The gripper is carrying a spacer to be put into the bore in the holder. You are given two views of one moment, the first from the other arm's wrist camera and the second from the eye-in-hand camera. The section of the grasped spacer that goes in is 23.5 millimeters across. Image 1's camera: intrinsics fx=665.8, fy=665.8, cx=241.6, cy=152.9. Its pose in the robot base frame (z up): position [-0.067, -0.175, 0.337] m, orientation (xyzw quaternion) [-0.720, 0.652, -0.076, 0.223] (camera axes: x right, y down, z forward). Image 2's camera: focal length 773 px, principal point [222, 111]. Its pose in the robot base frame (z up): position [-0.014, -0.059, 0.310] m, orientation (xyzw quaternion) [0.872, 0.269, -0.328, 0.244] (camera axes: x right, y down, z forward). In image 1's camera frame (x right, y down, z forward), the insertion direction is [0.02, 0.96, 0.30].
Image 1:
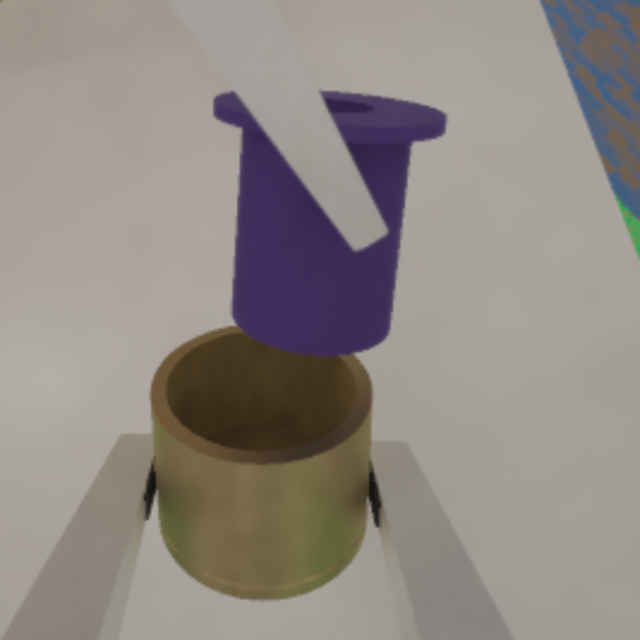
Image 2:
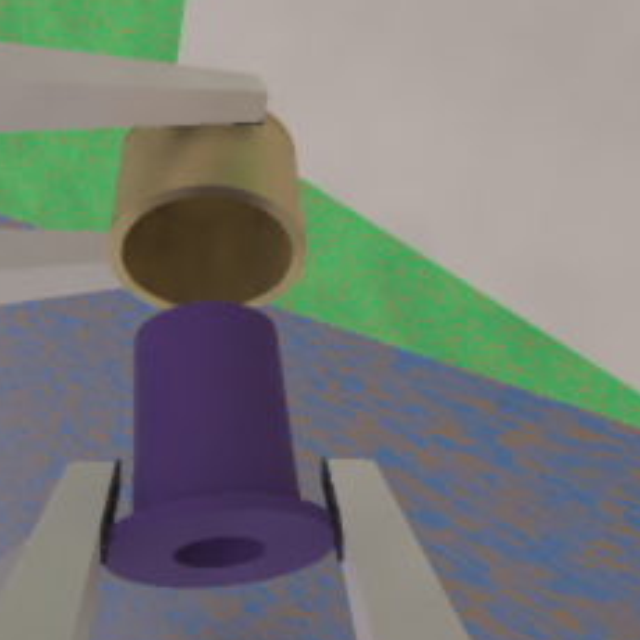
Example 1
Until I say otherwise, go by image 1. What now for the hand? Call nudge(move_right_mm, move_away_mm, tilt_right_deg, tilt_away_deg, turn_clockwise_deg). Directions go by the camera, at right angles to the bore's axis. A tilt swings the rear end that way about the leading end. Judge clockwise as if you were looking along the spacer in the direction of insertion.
nudge(-7.4, -0.9, -4, -5, 0)
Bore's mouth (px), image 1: [260, 382]
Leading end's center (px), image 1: [310, 314]
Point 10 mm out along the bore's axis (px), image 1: [260, 325]
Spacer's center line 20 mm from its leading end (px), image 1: [321, 185]
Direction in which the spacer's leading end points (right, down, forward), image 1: [-0.06, 0.97, 0.22]
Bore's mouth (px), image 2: [207, 256]
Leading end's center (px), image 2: [205, 340]
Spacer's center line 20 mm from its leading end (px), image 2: [214, 465]
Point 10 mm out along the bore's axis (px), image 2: [206, 305]
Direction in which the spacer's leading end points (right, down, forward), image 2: [-0.08, -0.69, 0.72]
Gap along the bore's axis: 0.0114 m
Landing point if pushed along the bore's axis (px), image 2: [206, 284]
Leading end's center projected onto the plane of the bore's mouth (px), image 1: [309, 380]
